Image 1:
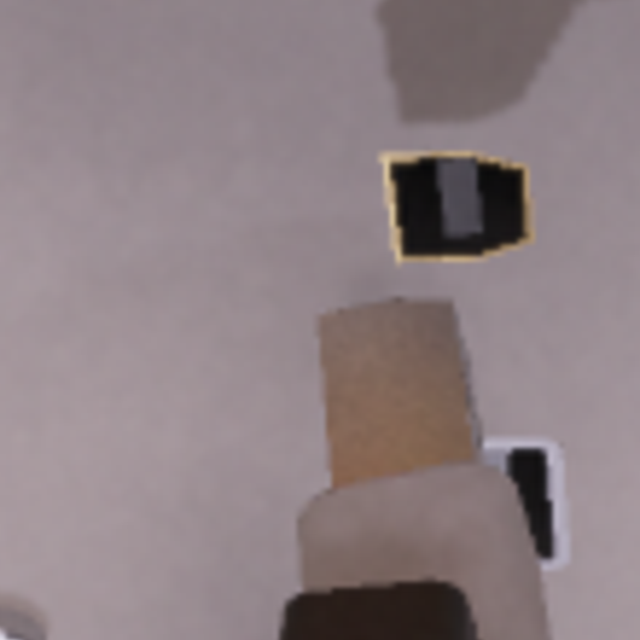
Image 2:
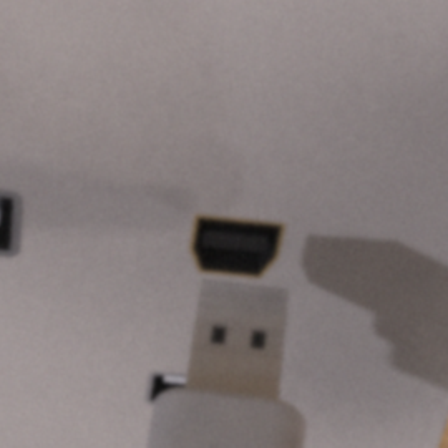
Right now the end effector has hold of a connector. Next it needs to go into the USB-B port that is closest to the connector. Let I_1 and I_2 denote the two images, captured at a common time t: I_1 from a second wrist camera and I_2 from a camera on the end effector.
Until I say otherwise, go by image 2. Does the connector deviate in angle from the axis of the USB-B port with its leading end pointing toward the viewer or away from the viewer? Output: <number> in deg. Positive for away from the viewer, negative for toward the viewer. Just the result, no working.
-6.2
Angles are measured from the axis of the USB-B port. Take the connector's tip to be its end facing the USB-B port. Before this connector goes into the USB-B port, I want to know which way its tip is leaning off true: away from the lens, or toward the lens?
Toward the lens
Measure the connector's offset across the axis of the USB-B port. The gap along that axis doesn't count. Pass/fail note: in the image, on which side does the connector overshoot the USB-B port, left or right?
Right
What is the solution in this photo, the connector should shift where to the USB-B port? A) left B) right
A
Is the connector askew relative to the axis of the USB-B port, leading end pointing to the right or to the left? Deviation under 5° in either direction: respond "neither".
right
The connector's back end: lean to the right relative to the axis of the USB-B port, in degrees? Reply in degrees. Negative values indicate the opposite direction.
-6.3
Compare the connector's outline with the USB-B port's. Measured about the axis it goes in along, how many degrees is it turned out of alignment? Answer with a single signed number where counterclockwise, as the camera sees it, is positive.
+6.1 degrees
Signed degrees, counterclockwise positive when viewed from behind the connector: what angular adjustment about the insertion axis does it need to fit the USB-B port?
-6.1
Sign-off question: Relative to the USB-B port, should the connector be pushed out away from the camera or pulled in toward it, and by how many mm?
Out away from the camera, 3.3 mm
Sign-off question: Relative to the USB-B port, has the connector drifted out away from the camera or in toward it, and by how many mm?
In toward the camera, 3.3 mm
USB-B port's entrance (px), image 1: (460, 206)
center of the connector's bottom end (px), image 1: (396, 339)
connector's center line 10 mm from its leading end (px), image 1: (415, 500)
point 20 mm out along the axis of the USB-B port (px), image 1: (456, 493)
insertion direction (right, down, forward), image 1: [0.03, -0.58, 0.81]
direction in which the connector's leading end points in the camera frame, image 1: [-0.10, -0.64, 0.76]
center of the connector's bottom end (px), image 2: (244, 305)
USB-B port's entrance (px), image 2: (235, 247)
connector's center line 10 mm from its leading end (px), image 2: (232, 403)
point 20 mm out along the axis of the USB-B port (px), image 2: (234, 419)
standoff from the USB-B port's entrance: 10.1 mm
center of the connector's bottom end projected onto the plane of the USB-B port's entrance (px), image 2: (243, 224)
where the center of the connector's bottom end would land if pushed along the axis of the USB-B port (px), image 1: (402, 204)
